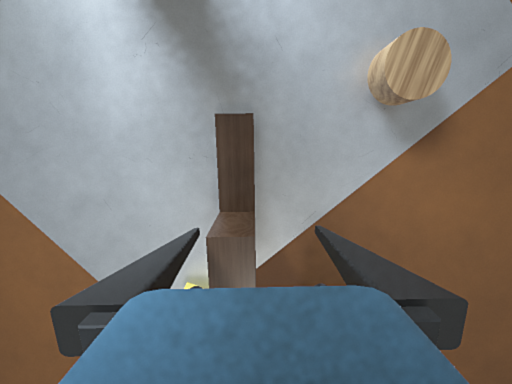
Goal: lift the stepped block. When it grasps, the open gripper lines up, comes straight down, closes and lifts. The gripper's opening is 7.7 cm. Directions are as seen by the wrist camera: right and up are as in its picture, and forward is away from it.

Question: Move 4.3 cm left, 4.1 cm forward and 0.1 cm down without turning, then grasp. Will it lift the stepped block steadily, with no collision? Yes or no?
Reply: No

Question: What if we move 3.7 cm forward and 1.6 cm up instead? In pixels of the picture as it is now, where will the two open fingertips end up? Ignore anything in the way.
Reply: (210, 204) and (303, 203)

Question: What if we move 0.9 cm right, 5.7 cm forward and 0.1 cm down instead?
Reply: (225, 221) and (308, 219)

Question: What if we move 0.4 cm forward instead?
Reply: (201, 230) and (313, 228)

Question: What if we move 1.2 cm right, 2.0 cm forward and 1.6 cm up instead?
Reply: (221, 205) and (323, 203)

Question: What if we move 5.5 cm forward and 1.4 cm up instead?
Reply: (214, 205) and (298, 203)

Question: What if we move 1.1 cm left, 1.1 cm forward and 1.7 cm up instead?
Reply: (187, 204) and (295, 202)

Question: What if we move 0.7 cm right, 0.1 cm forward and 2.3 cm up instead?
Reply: (210, 196) and (324, 194)

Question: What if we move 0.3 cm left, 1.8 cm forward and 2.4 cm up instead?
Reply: (201, 195) and (304, 193)
